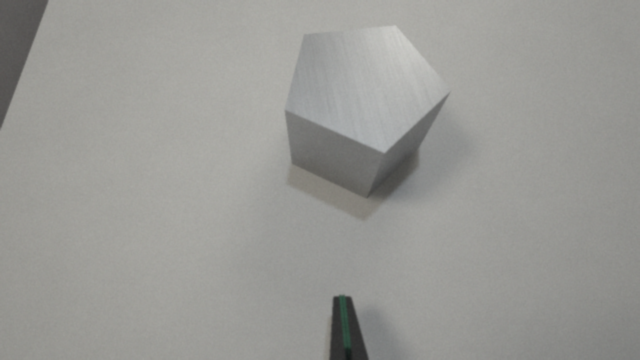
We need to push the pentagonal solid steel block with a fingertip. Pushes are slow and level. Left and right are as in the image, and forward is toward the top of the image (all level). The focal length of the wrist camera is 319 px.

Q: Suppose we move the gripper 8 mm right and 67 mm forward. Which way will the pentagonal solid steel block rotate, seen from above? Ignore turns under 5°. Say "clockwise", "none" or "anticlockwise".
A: none
